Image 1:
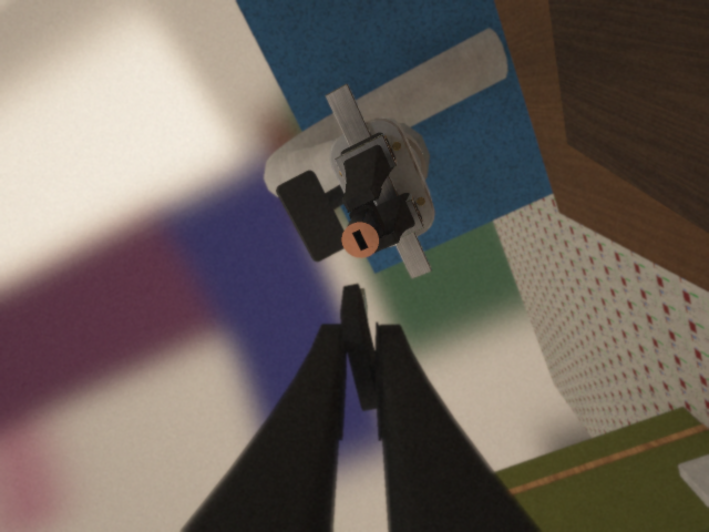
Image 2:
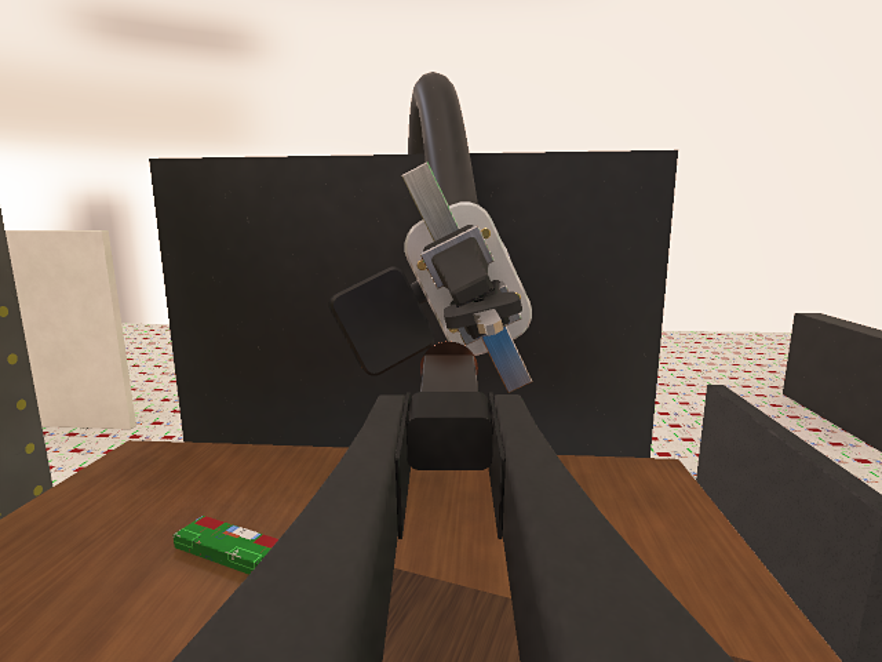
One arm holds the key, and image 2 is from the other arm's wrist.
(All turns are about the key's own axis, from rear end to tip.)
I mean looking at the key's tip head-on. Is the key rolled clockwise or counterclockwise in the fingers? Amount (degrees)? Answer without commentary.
Clockwise, 13°
